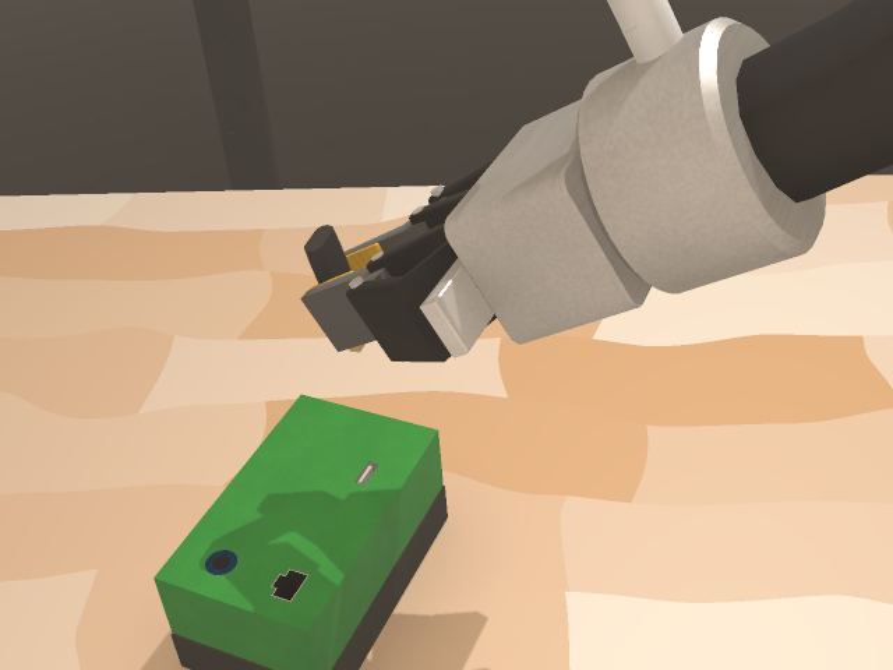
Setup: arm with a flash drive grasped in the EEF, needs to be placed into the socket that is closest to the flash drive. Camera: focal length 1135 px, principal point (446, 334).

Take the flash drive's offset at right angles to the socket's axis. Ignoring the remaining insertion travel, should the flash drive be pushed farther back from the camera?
No.

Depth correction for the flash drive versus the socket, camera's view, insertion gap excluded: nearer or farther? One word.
nearer

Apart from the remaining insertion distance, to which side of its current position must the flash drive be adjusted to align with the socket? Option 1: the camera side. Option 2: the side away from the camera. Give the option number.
1

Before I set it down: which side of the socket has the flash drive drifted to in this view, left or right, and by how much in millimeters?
Right, 5.4 millimeters

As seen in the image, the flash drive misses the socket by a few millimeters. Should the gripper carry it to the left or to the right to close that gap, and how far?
To the left, 5.4 mm

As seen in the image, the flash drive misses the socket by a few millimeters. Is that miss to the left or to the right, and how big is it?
To the right, 5.4 mm

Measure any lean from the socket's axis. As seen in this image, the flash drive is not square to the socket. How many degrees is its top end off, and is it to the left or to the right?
12 degrees, to the left
